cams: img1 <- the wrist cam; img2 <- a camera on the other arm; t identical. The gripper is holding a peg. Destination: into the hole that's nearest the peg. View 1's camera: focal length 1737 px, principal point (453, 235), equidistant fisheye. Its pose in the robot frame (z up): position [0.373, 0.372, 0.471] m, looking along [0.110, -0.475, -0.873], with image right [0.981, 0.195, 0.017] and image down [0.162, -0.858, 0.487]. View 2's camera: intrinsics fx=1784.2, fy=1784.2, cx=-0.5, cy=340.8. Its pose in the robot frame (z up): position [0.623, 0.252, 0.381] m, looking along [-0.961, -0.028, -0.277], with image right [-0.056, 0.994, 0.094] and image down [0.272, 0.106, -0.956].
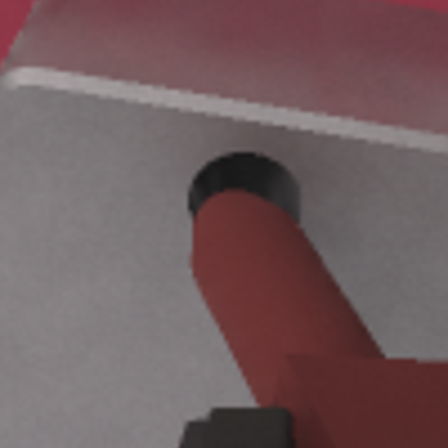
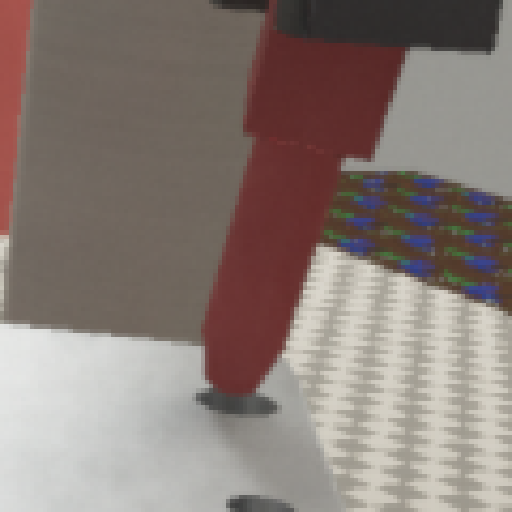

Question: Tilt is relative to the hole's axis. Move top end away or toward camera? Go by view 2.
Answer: away
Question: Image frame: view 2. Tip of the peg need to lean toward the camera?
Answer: Yes
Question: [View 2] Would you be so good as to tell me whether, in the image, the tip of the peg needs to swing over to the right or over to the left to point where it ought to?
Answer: It needs to swing 7° over to the right.
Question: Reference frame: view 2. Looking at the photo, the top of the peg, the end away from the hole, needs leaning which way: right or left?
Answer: left
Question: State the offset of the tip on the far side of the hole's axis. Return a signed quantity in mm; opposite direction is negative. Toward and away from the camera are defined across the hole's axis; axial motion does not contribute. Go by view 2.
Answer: 0.9
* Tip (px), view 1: (231, 225)
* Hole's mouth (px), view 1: (245, 203)
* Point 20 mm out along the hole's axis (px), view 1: (227, 298)
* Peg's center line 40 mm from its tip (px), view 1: (343, 419)
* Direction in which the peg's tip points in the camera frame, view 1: [-0.35, -0.43, 0.83]
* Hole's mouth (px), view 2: (236, 401)
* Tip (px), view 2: (231, 377)
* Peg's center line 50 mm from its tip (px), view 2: (320, 77)
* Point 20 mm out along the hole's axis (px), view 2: (254, 270)
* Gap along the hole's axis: 3.3 mm
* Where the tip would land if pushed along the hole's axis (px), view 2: (228, 398)
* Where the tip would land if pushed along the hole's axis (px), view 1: (234, 211)
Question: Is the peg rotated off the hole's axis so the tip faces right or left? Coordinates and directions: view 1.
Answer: Left
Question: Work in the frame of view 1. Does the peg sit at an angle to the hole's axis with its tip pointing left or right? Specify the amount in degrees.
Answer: Left, 19°
